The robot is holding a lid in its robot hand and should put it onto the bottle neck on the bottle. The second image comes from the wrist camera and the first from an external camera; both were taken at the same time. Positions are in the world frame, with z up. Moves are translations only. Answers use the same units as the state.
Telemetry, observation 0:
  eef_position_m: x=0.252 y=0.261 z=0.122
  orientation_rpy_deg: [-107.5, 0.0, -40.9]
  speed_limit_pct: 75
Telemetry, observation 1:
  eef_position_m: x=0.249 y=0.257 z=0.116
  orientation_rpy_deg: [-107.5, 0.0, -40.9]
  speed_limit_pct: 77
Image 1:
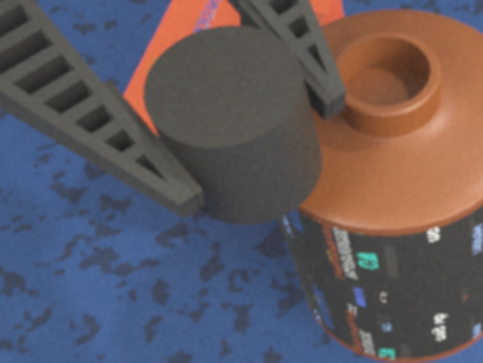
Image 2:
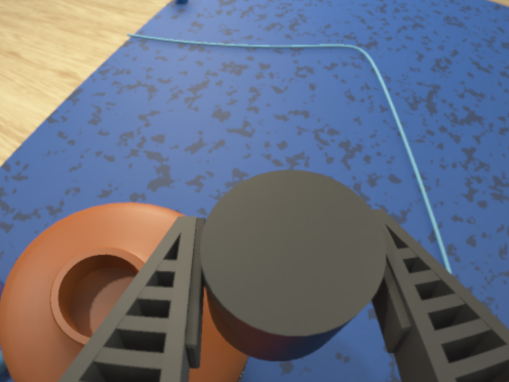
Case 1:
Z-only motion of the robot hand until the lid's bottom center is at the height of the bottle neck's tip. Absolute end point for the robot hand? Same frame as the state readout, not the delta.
x=0.249 y=0.257 z=0.116

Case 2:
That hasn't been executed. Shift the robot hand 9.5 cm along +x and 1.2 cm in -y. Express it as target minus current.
x=0.095 y=-0.012 z=0.000

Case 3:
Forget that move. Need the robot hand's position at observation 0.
x=0.252 y=0.261 z=0.122
